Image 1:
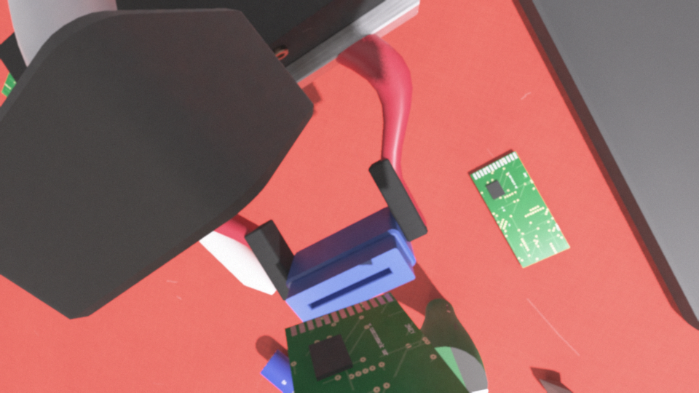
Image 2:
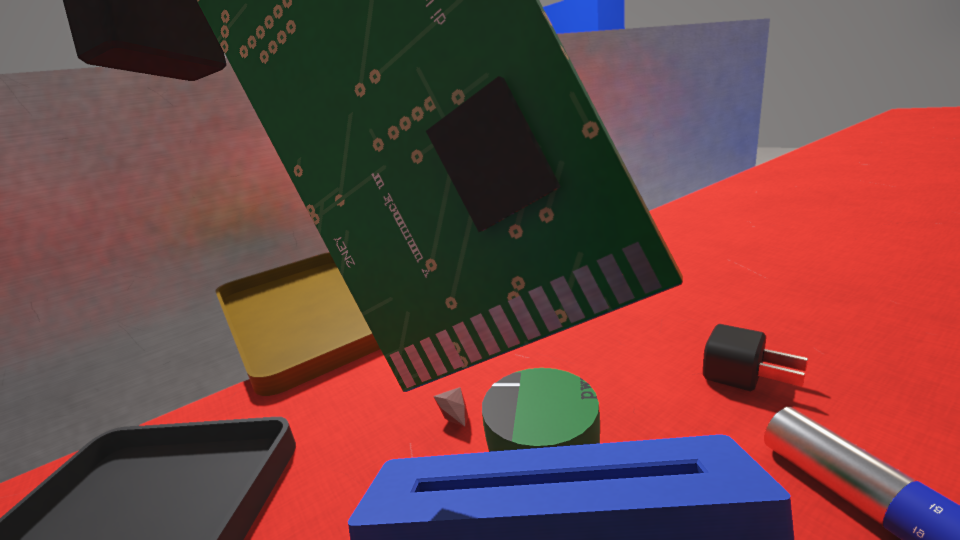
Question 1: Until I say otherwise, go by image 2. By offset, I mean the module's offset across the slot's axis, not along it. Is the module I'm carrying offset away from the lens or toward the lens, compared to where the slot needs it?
It's offset toward the lens.
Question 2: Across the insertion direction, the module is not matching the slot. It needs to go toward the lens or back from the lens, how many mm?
Back from the lens, 6 mm.
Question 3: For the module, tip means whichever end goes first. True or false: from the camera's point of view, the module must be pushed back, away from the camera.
True
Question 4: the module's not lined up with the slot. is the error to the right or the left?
to the left
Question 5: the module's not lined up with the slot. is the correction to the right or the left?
to the right
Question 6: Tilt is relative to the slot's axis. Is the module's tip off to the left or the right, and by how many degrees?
The right, 21°
